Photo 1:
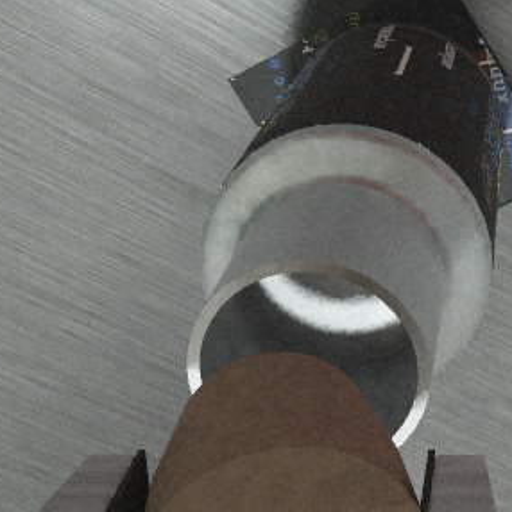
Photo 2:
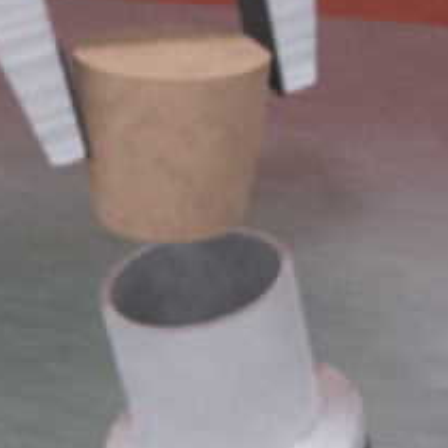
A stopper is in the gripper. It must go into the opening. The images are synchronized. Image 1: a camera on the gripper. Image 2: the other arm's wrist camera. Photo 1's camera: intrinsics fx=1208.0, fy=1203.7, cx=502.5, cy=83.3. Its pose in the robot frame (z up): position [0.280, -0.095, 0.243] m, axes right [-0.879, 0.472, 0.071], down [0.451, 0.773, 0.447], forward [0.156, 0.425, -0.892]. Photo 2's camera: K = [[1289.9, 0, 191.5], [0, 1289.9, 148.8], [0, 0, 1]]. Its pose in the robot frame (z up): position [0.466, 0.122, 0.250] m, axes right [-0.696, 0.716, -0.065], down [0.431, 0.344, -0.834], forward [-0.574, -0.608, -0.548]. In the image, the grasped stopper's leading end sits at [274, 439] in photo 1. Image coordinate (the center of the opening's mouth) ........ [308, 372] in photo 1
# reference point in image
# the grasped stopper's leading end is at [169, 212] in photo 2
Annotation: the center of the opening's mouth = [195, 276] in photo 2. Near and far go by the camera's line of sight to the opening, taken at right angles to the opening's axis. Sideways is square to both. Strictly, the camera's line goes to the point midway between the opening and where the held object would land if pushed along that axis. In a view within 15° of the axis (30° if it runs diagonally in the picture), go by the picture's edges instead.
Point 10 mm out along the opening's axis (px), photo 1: [295, 411]
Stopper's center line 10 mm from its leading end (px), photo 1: [278, 484]
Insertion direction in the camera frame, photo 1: [0.02, -0.28, 0.96]
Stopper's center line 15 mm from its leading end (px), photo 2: [171, 127]
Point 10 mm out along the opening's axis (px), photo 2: [182, 227]
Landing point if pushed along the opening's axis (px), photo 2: [187, 284]
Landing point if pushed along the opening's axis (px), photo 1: [295, 381]

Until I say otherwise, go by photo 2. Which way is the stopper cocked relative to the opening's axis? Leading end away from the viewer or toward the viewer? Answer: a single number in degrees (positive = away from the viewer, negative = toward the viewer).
-4

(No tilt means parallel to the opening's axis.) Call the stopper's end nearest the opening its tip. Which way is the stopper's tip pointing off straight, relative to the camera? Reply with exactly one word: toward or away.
toward

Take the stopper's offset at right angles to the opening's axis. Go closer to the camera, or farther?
Farther.

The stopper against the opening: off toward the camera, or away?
toward the camera

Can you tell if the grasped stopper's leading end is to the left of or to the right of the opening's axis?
Left

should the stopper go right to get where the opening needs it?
yes

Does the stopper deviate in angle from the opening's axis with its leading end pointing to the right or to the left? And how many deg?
Left, 14 degrees

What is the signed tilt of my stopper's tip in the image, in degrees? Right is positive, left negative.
-14°

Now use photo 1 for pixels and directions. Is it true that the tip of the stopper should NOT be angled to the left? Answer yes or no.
yes

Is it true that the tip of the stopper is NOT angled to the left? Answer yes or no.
no
